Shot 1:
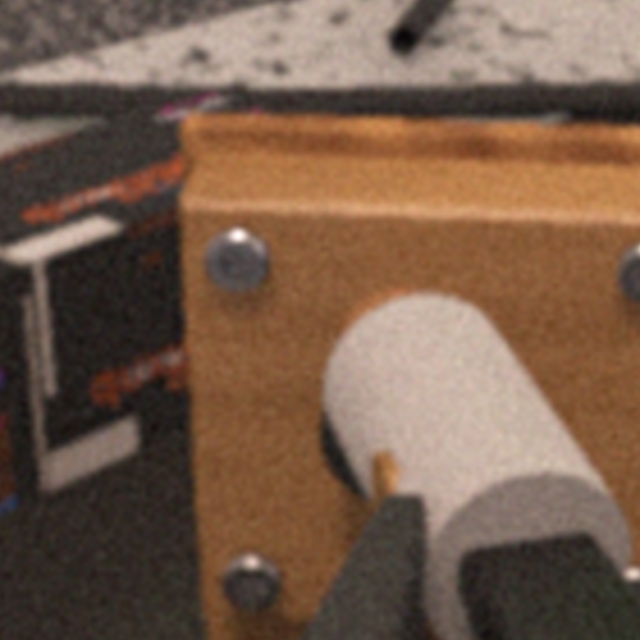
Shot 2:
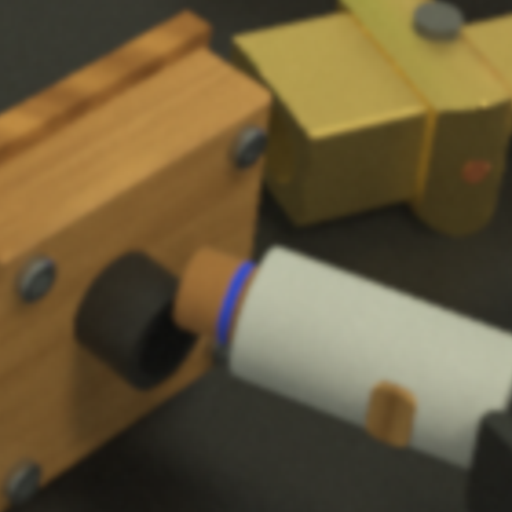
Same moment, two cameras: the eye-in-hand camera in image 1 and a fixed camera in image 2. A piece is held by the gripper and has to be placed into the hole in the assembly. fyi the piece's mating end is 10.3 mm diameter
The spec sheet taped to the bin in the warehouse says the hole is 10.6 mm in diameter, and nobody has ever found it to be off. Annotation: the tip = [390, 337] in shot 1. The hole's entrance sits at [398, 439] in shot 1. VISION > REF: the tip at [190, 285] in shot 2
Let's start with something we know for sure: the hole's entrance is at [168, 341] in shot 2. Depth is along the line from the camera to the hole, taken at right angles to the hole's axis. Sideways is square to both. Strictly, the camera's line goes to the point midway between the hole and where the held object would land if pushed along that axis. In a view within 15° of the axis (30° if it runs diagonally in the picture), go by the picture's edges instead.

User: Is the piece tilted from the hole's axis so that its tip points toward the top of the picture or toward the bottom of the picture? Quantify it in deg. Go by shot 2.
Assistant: 15° down
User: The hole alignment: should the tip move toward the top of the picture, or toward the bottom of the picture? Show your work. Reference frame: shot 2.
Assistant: Tip at [190, 285], hole at [168, 341]
Gap along the axis ≈ 2.8 mm
Pushed straight in, it lands at [173, 273]
Its miss has a component of 58.1 px toward the top of the picture
Scale that way ≈ 7.93 px/mm
Offset = 58.1 / 7.93 = 7.3 mm
Final answer: Down
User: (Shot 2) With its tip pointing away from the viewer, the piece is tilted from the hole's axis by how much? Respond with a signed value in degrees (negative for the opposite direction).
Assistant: -13
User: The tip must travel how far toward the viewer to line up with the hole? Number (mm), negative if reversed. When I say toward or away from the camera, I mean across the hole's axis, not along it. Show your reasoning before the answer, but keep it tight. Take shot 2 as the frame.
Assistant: Shot 2: tip at [190, 285], hole at [168, 341]
Shot 1: tip at [390, 337], hole at [398, 439]
Let g be the gap along the axis, d the offset away from shot 2's camera, and s the offset downward in shot 2
s ≈ -7.3 mm
In shot 2 it looks -1.8 mm out along the axis: 0.89 g + 0.45 d + 0.01 s = -1.8
In shot 1 it looks -2.4 mm across the axis (right is positive): 0.76 d - 0.65 s = -2.4
Solving: g = 2.8 mm, d = -9.4 mm
Final answer: -9.4
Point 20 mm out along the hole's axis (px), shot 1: [376, 551]
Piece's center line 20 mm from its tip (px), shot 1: [451, 440]
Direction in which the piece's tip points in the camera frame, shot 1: [-0.34, -0.42, 0.84]
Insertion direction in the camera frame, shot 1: [0.00, -0.43, 0.90]
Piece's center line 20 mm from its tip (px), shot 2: [343, 344]
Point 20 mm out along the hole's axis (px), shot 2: [286, 432]
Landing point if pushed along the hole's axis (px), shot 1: [393, 324]
